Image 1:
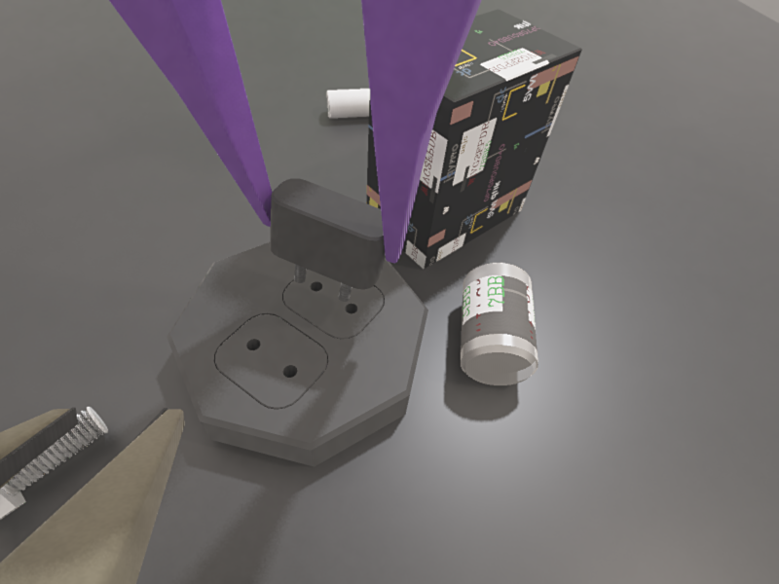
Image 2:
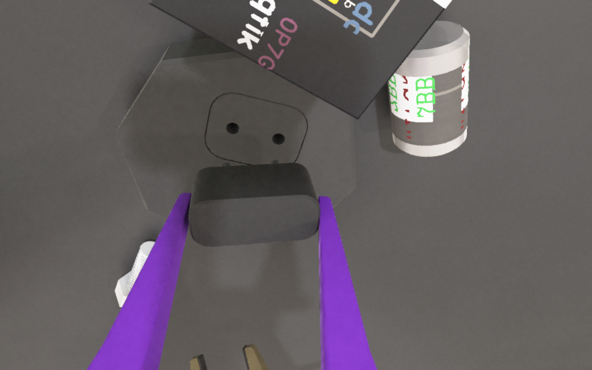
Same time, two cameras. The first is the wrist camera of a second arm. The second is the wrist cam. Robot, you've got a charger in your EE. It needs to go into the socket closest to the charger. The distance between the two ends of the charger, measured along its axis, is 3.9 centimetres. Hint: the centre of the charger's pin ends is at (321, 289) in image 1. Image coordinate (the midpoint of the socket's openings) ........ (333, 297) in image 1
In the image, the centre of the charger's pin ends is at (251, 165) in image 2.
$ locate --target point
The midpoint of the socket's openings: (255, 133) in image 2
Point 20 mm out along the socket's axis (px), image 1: (331, 265)
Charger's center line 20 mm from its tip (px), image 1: (327, 250)
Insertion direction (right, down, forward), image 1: [-0.05, 0.61, 0.79]
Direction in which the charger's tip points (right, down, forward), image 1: [-0.19, 0.68, 0.71]
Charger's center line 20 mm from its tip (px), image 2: (253, 191)
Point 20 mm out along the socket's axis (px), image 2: (253, 162)
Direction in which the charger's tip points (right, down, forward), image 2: [-0.13, -0.49, 0.86]
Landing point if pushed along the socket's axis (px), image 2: (252, 148)
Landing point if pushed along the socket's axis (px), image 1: (323, 308)
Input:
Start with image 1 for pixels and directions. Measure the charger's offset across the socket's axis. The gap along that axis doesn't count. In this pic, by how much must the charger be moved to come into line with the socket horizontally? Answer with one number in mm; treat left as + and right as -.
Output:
-4.6 mm
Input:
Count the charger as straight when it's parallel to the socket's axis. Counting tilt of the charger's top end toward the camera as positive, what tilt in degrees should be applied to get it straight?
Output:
5°
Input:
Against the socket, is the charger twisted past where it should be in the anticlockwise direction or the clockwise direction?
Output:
anticlockwise
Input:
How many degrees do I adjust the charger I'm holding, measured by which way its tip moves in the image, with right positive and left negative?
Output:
9°
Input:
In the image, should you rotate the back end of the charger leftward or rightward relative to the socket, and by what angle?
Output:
Leftward, 9°
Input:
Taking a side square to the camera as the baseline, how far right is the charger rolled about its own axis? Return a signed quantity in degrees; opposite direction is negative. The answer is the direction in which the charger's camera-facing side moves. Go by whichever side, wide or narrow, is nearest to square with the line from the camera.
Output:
-19
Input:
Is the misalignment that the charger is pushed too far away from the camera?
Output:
No
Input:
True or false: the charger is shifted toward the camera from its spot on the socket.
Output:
True
